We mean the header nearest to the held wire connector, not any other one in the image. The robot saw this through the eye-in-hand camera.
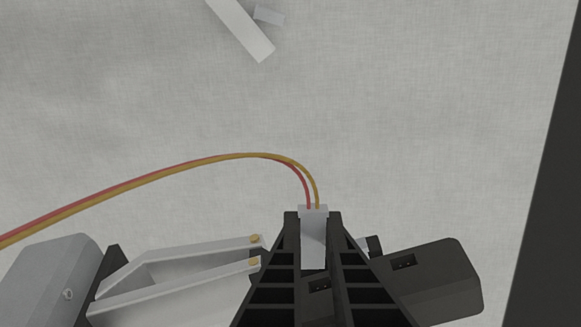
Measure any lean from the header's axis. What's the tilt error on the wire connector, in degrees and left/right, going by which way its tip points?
19.3° left
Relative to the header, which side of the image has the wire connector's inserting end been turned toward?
Left
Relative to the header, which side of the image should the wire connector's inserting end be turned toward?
Right
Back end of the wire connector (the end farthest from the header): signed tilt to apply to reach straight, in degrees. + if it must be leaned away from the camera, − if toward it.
-3.5°
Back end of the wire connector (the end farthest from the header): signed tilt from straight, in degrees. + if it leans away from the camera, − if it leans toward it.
3.5°
